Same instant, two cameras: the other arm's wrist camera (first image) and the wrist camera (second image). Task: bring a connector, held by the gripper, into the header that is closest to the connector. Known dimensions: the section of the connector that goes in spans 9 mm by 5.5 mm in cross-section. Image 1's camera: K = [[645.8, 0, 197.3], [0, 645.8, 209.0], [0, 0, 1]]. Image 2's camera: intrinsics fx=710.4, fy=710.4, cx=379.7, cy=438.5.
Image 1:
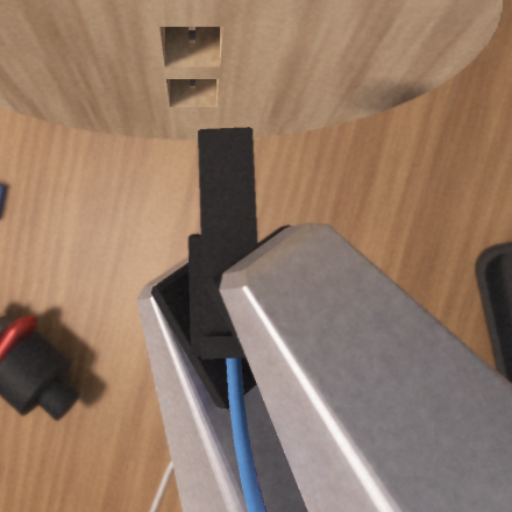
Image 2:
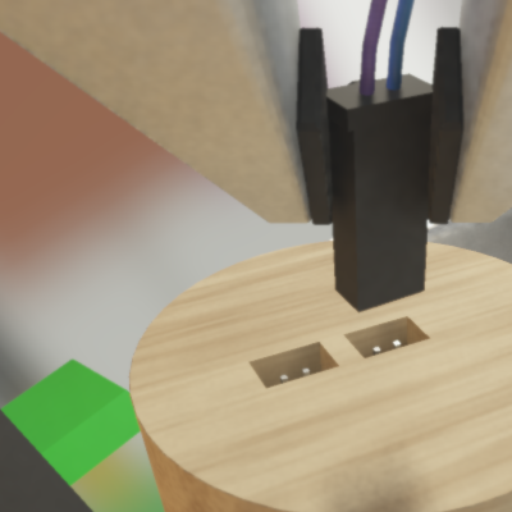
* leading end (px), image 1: (225,139)
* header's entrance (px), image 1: (191,48)
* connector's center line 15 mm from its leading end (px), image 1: (230,281)
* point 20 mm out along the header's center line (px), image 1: (191,237)
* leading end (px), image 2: (379,292)
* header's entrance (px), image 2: (386,336)
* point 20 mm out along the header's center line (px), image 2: (387,186)
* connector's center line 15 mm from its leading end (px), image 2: (380,166)
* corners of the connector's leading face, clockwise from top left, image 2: (335,292), (399,272), (424,293), (358,314)
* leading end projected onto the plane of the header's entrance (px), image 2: (380,356)
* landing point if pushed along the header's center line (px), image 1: (224,59)
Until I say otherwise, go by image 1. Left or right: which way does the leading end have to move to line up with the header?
left
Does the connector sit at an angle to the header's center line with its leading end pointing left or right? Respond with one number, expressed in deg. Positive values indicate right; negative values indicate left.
-2
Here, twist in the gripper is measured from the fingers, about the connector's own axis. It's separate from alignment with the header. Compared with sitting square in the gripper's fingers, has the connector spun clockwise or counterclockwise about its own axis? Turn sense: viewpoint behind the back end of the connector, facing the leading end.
counterclockwise
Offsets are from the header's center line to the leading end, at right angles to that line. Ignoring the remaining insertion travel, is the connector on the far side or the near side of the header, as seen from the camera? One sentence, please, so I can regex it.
It is on the far side.
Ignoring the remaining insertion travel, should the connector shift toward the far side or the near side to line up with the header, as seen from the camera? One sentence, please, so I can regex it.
It should shift toward the near side.
